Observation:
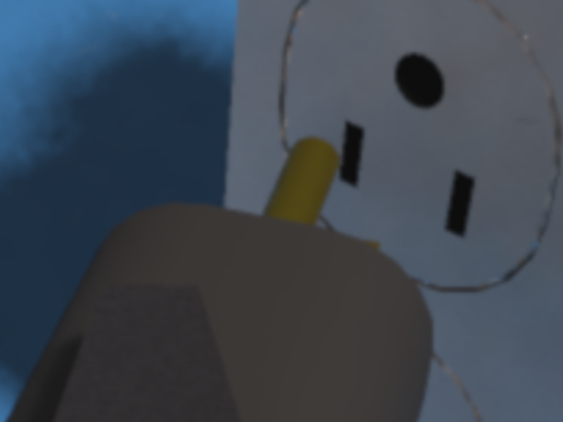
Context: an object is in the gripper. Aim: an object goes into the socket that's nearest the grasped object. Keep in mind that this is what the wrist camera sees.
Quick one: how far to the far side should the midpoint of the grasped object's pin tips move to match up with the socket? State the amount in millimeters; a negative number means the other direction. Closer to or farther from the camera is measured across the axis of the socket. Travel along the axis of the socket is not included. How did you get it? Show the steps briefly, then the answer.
Tip at [309, 208], socket at [411, 134]
Gap along the axis ≈ 11.9 mm
Pushed straight in, it lands at [381, 153]
Its miss has a component of 35.2 px to the far side
Scale that way ≈ 7.72 px/mm
Offset = 35.2 / 7.72 = 4.6 mm
Final answer: -4.6
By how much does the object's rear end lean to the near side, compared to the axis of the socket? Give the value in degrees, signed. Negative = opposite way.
14
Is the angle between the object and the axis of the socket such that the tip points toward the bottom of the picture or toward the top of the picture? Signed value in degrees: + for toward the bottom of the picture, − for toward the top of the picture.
-18
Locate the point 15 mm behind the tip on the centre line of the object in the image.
[271, 304]
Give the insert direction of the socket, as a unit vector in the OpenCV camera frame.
[0.65, -0.54, 0.53]
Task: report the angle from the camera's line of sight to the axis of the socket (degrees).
43
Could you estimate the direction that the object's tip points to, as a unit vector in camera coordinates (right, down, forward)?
[0.30, -0.68, 0.67]
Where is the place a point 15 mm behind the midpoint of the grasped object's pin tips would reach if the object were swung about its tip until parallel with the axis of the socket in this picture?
[211, 284]
